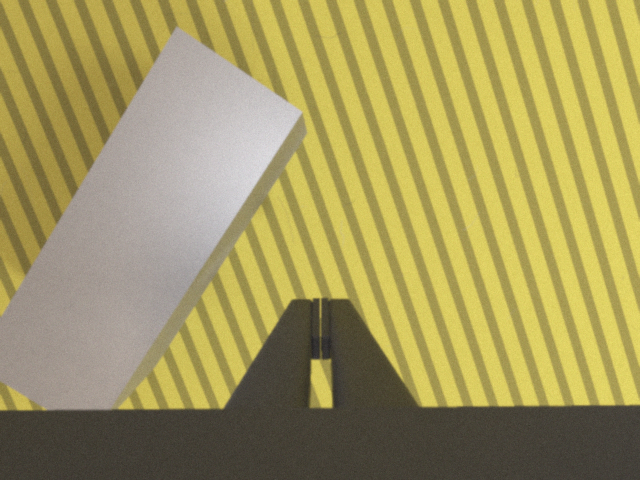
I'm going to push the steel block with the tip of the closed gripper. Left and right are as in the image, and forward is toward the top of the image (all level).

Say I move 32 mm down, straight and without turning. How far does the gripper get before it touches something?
All the way

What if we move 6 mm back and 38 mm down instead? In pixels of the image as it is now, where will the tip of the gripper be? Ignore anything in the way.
(320, 296)

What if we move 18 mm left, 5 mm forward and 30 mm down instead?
(271, 271)
